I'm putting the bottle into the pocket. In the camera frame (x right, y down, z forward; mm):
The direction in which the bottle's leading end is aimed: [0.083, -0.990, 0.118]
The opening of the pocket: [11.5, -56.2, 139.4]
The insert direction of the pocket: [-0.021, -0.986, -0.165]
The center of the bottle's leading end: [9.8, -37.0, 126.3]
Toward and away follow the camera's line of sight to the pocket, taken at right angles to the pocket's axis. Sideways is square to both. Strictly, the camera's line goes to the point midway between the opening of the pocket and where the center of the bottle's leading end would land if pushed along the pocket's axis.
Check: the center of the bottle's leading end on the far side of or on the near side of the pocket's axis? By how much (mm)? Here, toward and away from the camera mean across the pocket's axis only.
16 mm to the near side
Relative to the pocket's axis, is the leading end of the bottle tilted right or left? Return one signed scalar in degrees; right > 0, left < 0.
5
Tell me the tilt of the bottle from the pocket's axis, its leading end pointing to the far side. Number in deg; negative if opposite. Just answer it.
17
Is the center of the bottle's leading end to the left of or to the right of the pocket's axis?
Left
